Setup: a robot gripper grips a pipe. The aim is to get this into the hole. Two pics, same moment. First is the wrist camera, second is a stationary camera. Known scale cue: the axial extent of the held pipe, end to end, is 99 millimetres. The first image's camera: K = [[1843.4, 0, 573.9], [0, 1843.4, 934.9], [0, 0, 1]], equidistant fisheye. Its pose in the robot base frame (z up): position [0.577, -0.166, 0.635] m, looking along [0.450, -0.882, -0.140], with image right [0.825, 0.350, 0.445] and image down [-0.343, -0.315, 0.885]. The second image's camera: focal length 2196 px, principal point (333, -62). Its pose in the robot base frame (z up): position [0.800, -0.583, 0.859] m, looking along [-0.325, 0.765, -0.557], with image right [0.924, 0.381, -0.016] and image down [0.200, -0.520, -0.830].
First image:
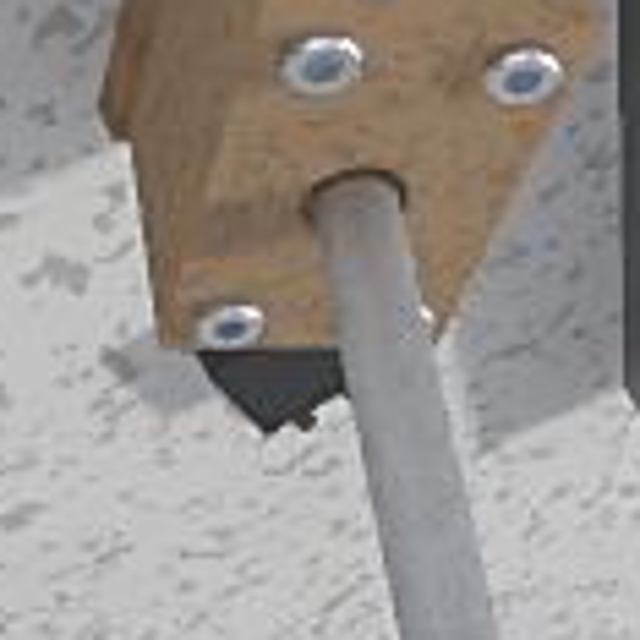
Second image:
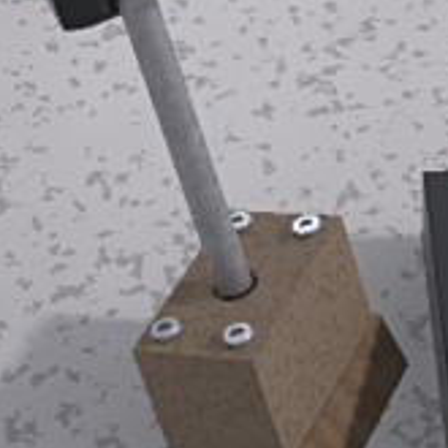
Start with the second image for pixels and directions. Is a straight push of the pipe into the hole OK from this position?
Yes. It's lined up and straight, so guide it straight in.
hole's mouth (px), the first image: (354, 204)
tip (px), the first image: (355, 206)
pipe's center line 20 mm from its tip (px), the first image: (396, 393)
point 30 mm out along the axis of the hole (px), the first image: (419, 496)
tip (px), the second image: (234, 284)
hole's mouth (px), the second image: (234, 285)
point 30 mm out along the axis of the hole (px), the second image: (194, 166)
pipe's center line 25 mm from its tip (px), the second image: (200, 186)
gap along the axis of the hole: 0 mm
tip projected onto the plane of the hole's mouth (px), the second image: (235, 285)
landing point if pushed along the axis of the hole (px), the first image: (354, 204)
